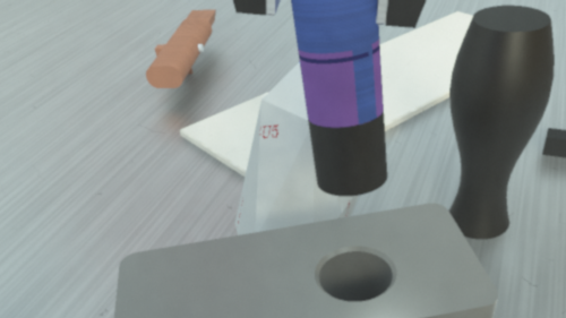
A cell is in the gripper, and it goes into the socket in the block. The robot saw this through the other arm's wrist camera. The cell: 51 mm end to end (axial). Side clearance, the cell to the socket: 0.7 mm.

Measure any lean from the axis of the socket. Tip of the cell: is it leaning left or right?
Right.
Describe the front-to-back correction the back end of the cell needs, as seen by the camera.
Leaning toward the camera
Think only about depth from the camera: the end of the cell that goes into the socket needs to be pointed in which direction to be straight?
Away from the camera
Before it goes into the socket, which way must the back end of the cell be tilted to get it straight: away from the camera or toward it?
The back end must be tilted 7° toward the camera.
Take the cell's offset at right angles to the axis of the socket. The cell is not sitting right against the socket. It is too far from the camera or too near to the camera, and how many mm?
Too far from the camera, by 8.7 mm.
